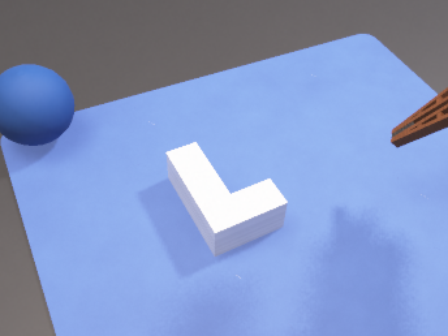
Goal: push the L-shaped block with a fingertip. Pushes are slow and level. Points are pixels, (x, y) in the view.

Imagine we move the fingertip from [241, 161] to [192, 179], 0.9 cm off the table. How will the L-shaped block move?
It slides, and turns counterclockwise by about 20° (seen from above).
